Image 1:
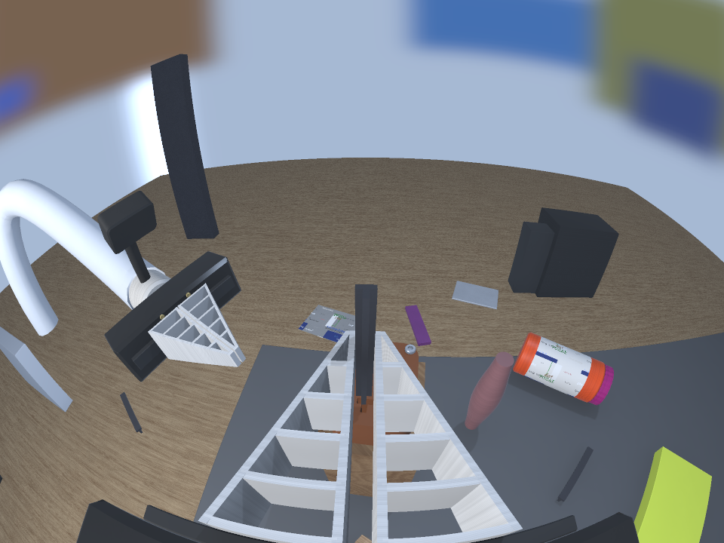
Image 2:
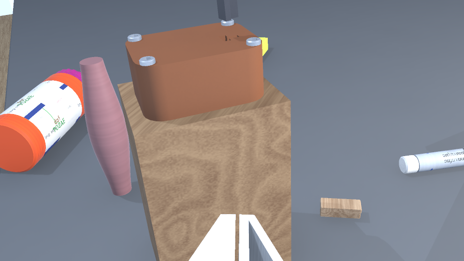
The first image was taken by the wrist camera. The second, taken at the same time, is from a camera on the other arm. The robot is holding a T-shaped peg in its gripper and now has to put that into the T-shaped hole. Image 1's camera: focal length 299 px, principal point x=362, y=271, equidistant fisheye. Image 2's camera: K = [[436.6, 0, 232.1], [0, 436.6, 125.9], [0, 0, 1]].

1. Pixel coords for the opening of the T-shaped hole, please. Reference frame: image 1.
x=364, y=405
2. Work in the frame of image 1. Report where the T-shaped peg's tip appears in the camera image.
x=363, y=398
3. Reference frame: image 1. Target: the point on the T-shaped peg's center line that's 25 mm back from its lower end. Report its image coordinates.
x=364, y=368
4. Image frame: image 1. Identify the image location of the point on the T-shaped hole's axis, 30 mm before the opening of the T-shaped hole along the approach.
x=363, y=373
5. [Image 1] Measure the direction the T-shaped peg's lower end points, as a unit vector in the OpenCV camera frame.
[-0.01, 0.83, 0.56]
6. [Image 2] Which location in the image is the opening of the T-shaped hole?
x=229, y=37
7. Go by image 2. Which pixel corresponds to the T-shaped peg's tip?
x=229, y=18
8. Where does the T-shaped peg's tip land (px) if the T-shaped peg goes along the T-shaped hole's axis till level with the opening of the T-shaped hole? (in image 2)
x=231, y=37
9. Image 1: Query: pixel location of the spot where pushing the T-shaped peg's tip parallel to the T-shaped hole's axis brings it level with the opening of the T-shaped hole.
x=364, y=406
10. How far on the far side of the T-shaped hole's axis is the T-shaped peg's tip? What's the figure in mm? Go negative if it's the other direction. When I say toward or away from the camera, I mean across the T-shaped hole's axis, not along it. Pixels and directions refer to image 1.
-0.8
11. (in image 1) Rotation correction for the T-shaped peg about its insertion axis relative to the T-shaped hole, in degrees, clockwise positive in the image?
+8
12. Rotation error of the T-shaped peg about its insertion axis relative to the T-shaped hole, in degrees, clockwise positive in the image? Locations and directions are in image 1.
-8
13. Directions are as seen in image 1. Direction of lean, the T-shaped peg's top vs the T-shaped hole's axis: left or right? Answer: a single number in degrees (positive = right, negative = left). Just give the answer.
2
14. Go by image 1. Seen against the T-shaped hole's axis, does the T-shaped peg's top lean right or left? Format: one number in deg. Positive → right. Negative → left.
2
